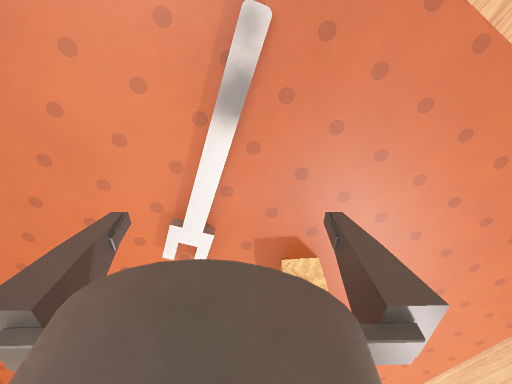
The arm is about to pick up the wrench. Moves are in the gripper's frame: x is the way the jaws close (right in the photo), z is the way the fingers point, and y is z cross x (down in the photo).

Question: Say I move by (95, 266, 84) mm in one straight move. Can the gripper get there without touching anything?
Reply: Yes
